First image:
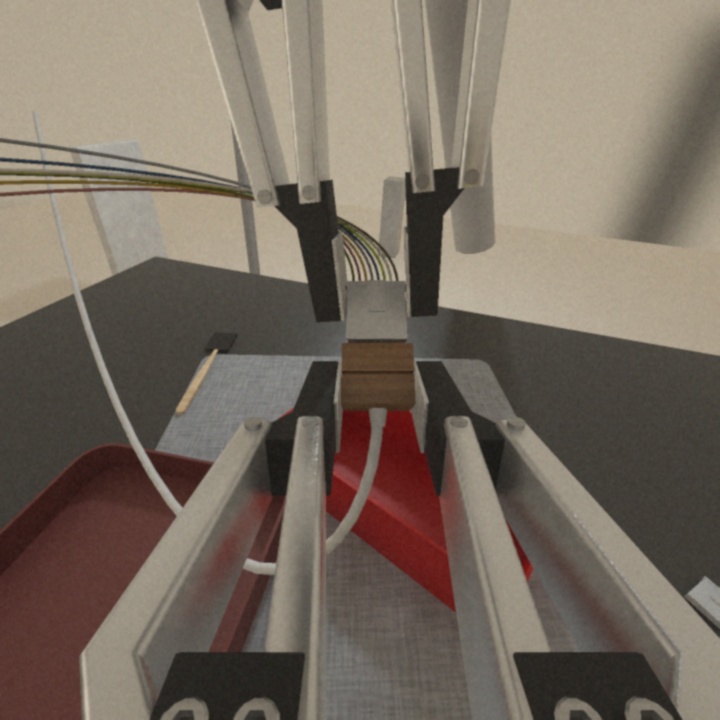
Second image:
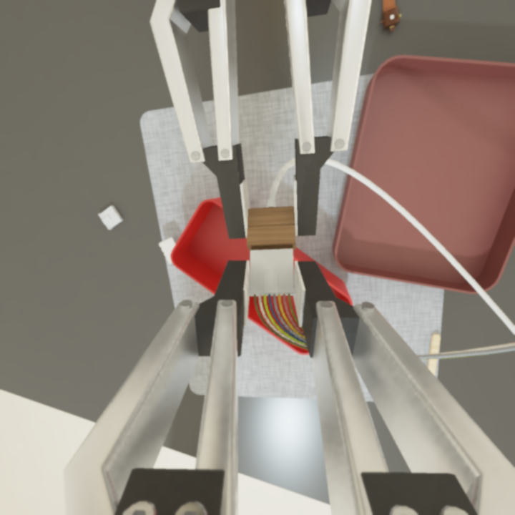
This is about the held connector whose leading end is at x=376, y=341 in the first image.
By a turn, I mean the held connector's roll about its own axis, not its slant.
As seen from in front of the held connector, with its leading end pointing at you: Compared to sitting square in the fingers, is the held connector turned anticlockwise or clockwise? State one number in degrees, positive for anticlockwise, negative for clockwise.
-7

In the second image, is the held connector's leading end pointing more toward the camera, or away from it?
away

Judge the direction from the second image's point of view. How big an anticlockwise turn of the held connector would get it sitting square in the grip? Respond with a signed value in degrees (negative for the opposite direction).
-7

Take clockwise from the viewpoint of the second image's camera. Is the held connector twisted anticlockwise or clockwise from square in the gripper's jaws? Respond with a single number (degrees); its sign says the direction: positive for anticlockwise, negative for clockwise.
7

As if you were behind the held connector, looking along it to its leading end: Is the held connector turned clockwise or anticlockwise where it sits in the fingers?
anticlockwise
